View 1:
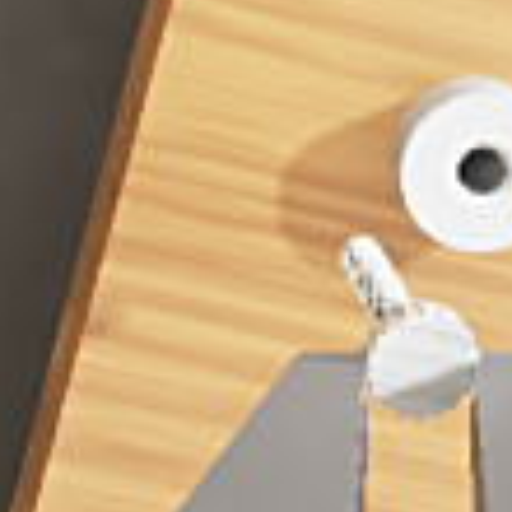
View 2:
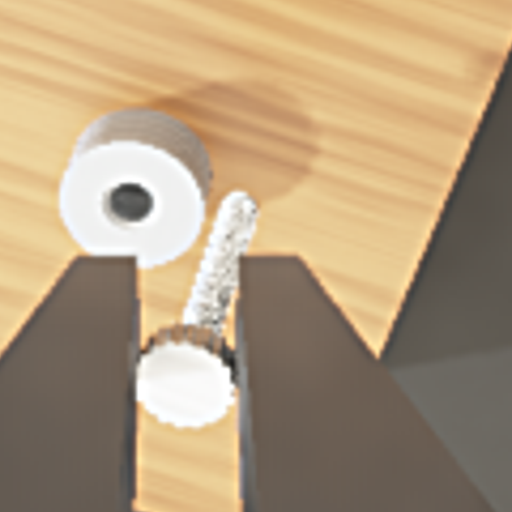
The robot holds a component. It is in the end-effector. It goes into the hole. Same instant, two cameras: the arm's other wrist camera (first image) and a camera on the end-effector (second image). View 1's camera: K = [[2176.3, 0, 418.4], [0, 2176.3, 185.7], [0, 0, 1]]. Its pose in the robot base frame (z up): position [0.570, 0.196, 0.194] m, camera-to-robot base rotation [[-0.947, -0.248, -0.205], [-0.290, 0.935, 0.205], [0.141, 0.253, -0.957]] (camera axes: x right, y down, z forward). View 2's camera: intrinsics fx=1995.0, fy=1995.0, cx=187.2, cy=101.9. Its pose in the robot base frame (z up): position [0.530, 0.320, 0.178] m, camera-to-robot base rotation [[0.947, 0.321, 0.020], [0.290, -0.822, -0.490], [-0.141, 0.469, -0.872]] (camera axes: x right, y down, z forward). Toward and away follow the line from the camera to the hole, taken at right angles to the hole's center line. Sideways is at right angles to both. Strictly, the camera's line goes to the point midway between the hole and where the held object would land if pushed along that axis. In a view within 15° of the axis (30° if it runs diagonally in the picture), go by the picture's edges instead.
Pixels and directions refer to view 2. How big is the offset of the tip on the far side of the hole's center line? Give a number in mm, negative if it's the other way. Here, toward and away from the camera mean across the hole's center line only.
-6.6
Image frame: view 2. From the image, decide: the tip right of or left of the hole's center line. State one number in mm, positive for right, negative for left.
8.9
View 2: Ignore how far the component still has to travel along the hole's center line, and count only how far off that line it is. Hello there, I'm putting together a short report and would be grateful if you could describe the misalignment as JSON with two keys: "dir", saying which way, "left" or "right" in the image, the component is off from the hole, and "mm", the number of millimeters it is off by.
{"dir": "right", "mm": 8.9}
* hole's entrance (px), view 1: (482, 173)
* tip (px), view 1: (360, 256)
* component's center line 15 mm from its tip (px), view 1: (396, 319)
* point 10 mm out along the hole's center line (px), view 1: (505, 207)
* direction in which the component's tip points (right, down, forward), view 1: [-0.19, -0.25, 0.95]
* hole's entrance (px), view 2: (130, 205)
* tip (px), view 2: (241, 207)
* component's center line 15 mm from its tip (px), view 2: (207, 309)
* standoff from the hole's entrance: 6.1 mm
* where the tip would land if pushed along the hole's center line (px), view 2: (249, 169)
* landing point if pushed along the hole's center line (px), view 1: (351, 233)
